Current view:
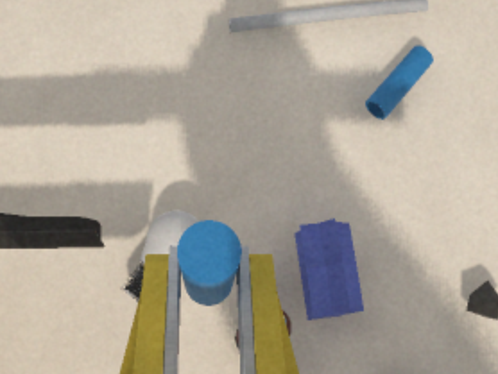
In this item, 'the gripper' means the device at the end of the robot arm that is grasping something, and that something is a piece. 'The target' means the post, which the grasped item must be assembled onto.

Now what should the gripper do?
Move the piece 19 mm right and 9 mm down in the image. Then guide it straight on.
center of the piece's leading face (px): (208, 282)
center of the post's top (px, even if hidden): (277, 321)
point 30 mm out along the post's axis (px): (292, 311)
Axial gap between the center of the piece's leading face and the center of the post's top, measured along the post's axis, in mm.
Unclear when looking along the axis: probably 0 to 16 mm. A side view would settle it.
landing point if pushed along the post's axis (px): (208, 288)
